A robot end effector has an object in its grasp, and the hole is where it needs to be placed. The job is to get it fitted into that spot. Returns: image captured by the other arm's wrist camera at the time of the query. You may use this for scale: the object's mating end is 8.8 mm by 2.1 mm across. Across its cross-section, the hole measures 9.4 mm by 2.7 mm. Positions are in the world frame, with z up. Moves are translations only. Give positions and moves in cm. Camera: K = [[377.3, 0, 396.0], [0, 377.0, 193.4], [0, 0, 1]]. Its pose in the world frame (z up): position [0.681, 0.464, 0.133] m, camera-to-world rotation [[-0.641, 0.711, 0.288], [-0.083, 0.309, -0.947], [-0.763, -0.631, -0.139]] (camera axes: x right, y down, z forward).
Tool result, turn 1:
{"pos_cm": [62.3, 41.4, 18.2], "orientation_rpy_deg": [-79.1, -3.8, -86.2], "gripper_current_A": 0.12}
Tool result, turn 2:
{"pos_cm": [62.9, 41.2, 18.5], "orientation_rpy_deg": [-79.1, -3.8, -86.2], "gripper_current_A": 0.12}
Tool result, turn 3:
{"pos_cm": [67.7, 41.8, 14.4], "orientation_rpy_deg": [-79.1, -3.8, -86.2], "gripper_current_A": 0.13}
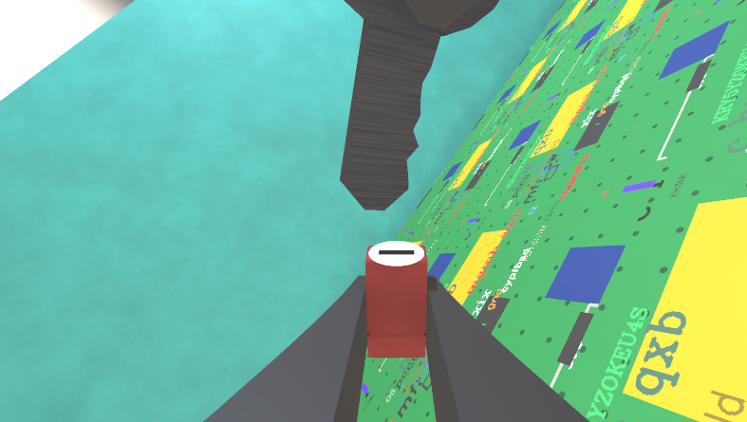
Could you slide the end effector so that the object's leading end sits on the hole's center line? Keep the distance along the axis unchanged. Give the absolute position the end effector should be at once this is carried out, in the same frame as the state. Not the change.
[67.8, 37.2, 14.4]

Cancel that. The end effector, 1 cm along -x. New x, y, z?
[66.7, 41.8, 14.4]

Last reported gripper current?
0.13 A

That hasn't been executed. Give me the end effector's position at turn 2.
[62.9, 41.2, 18.5]
